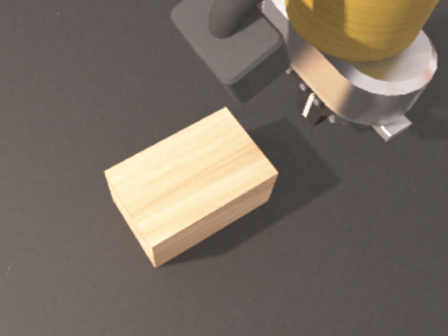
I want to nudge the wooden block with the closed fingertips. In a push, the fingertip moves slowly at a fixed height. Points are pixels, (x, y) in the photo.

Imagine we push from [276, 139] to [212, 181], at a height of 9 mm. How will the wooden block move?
It slides along with almost no turn.
